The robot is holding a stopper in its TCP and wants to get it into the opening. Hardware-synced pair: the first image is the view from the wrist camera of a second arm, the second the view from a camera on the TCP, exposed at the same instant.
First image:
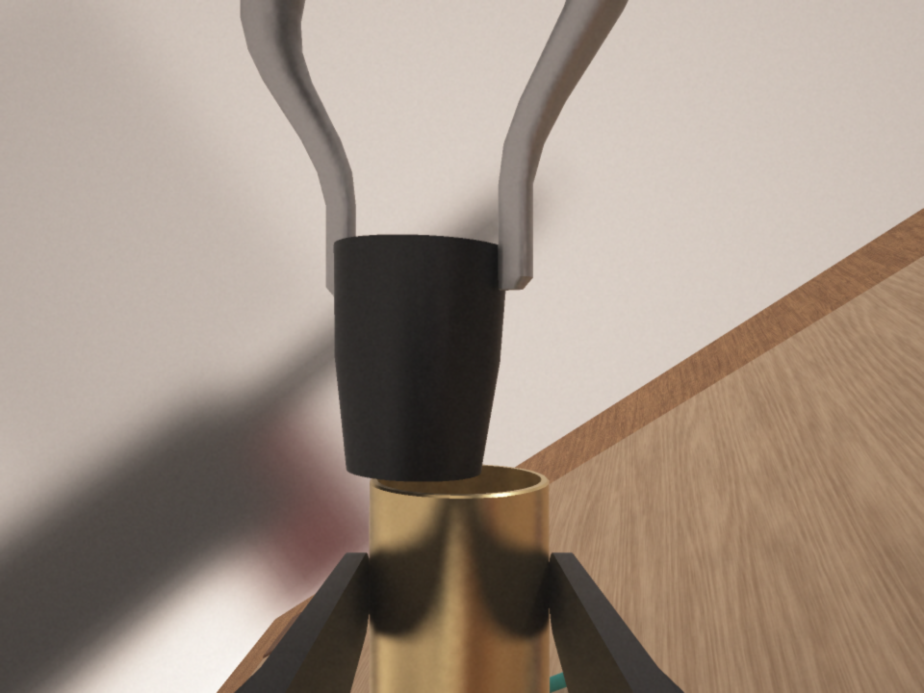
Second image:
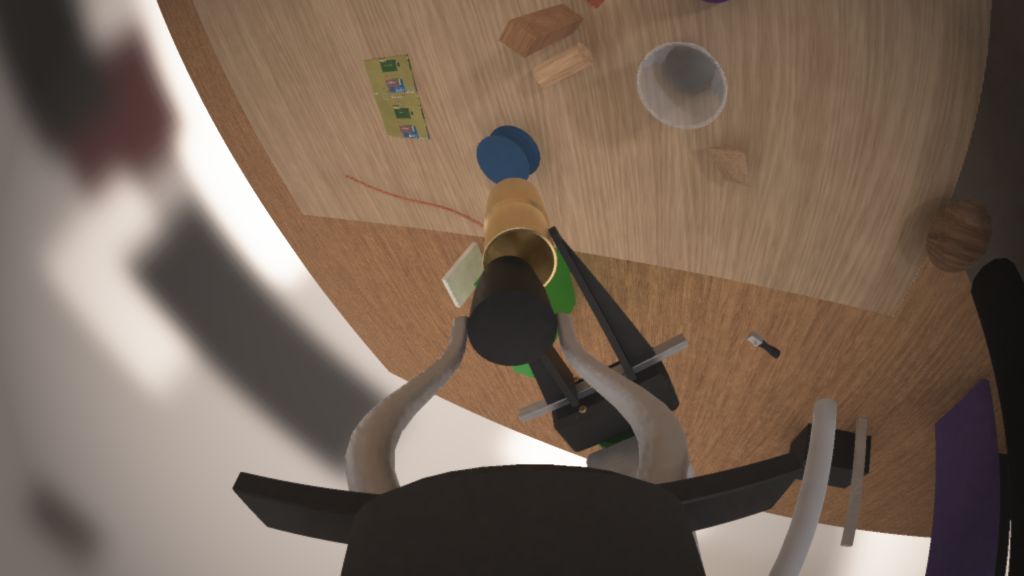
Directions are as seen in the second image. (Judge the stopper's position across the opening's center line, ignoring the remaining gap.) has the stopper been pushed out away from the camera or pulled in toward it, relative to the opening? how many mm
pushed out away from the camera, 7.3 mm
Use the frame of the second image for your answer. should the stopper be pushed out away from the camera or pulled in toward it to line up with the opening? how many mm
pulled in toward the camera, 7.3 mm
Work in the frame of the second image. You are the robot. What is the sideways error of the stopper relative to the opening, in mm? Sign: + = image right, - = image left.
-5.6 mm
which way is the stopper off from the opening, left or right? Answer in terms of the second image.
left
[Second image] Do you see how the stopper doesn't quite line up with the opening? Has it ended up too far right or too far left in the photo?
It's ended up too far left.
